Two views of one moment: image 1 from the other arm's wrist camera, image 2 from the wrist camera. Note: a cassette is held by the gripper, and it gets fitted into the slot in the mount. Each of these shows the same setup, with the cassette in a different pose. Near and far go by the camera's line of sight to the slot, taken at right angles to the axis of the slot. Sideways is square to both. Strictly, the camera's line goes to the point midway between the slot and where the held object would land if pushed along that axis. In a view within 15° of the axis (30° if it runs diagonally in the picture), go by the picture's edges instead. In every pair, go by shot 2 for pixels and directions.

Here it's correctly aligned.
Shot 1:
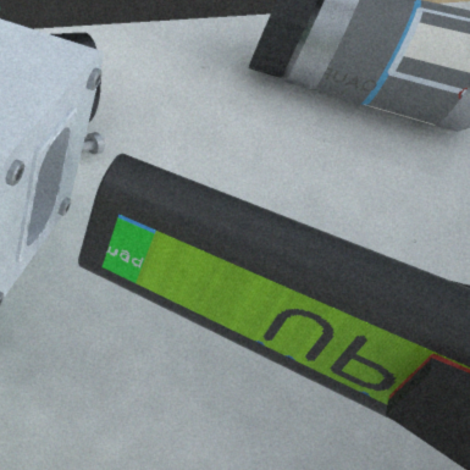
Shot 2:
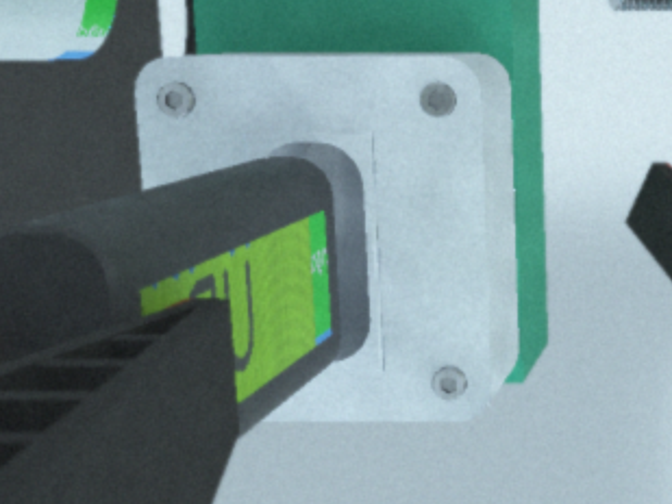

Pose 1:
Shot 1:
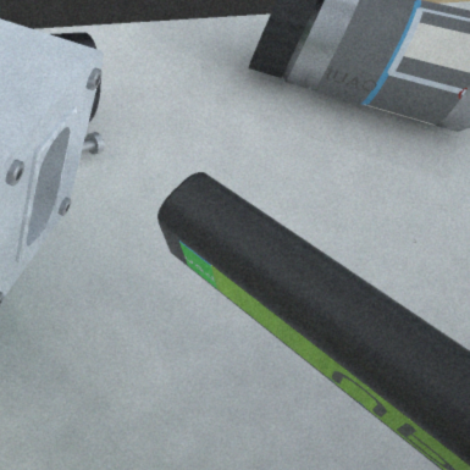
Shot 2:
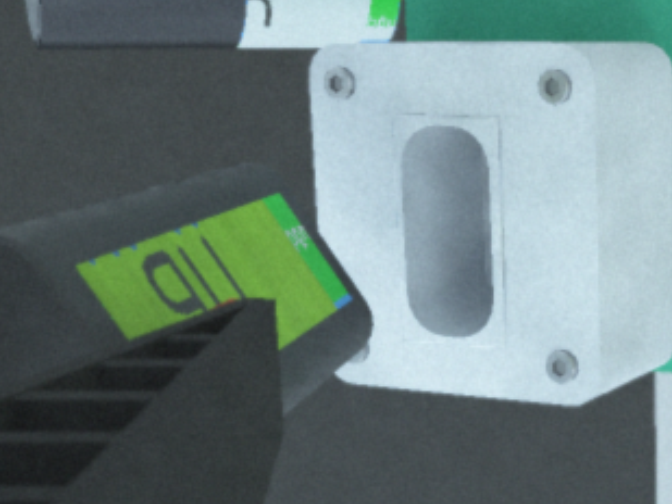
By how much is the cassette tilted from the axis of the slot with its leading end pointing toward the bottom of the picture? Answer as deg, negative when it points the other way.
-5
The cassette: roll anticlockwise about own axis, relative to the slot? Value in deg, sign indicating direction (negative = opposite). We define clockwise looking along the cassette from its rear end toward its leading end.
32
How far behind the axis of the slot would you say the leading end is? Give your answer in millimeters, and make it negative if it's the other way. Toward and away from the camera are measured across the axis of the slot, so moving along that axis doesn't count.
7.6
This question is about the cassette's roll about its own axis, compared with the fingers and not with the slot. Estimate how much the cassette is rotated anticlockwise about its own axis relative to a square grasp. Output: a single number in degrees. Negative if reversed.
32
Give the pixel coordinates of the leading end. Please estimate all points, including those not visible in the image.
[286, 266]
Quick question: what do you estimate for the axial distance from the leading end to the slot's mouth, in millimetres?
25.1 mm

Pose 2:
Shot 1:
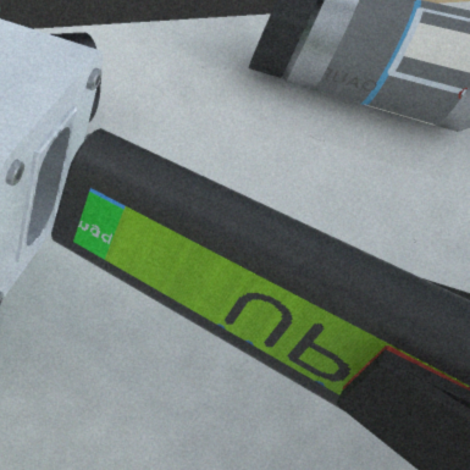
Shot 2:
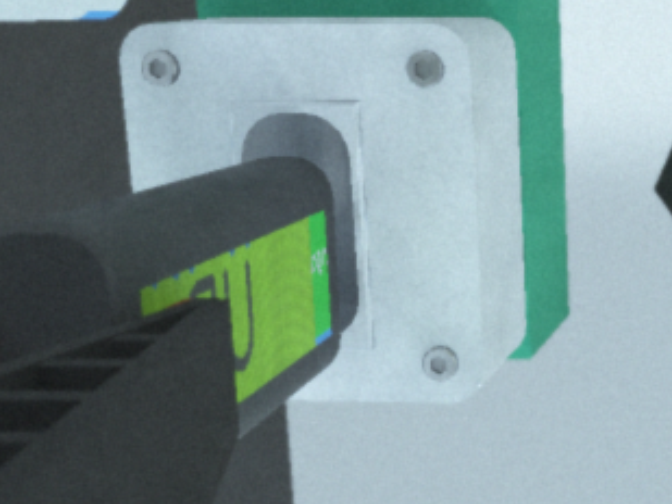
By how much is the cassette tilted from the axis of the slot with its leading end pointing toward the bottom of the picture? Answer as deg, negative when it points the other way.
0
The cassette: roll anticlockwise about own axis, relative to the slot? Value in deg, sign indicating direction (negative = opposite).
0
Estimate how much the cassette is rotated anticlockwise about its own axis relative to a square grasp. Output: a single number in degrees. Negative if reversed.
0
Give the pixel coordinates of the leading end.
[289, 266]
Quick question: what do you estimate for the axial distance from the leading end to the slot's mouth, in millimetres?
5.1 mm
